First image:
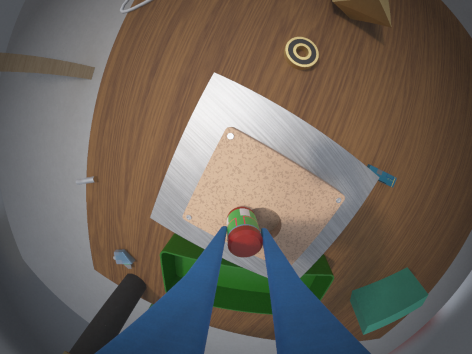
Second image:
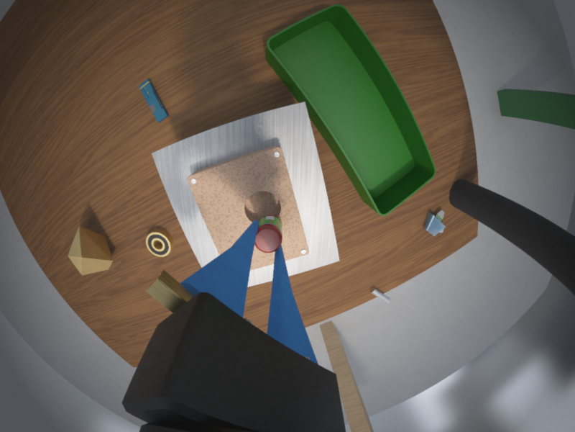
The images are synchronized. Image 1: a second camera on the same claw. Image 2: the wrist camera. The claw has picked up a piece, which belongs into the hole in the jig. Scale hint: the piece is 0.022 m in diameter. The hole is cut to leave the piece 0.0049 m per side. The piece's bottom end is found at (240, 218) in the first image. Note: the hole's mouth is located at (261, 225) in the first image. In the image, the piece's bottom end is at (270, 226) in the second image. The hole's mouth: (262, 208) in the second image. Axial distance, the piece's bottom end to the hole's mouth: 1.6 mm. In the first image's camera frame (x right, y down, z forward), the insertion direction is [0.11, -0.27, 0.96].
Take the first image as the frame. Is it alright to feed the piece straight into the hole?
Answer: Not yet. Swing the piece's back end 9.5 degrees to the left, pivoting on its leading end. Move the piece 16.2 mm to the right and 6.6 mm away from the viewer. Then guide it straight in.
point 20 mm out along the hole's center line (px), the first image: (261, 240)
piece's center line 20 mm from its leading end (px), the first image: (243, 232)
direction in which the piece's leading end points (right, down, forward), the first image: [-0.05, -0.29, 0.96]
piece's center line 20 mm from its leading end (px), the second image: (268, 233)
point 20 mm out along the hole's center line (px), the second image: (263, 217)
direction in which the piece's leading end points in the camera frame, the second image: [-0.01, -0.26, 0.97]
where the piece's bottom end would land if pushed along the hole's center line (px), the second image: (270, 225)
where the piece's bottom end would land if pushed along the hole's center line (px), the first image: (241, 217)

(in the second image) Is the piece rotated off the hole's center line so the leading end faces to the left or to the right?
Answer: right
